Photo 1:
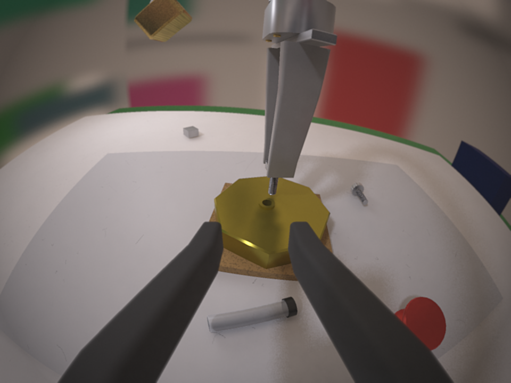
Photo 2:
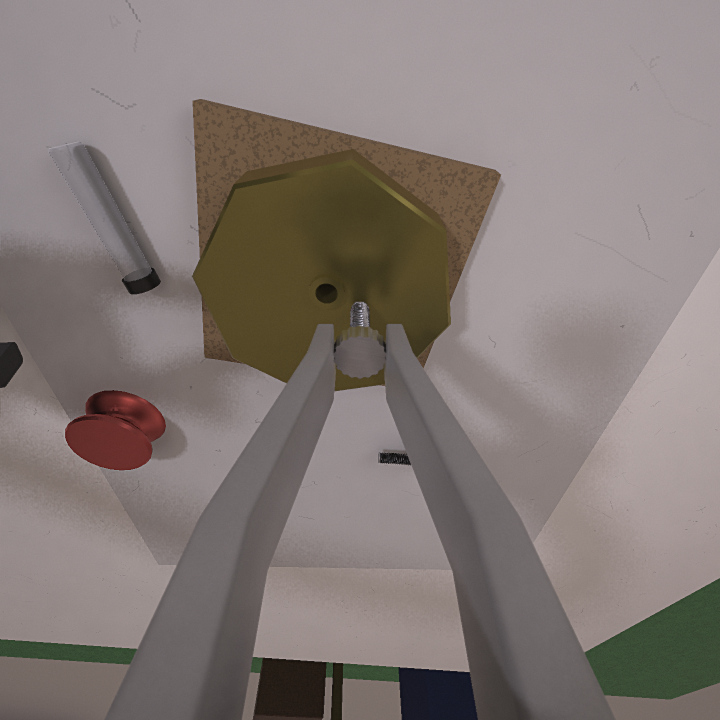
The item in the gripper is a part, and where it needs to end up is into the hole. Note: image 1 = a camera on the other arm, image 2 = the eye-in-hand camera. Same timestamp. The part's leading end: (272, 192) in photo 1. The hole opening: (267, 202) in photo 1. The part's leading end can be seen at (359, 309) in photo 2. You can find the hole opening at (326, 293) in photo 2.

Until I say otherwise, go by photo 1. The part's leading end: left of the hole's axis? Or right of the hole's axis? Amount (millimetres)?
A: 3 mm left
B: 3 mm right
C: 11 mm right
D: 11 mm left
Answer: B
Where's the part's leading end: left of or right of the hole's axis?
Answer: right
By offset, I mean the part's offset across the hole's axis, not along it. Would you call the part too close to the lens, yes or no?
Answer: No
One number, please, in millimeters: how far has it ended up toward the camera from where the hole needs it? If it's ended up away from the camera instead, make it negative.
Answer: -15 mm
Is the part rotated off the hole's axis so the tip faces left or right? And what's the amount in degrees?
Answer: 0°
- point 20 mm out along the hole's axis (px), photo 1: (269, 184)
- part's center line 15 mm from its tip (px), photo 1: (273, 179)
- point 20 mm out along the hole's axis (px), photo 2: (322, 319)
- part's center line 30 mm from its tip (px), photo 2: (359, 351)
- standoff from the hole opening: 1 mm
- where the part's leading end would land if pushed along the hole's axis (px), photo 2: (359, 307)
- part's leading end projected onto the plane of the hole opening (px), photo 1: (271, 193)
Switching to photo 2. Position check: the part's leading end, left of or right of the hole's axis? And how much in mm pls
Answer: right, 14 mm
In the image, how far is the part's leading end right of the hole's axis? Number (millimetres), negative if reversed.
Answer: +14
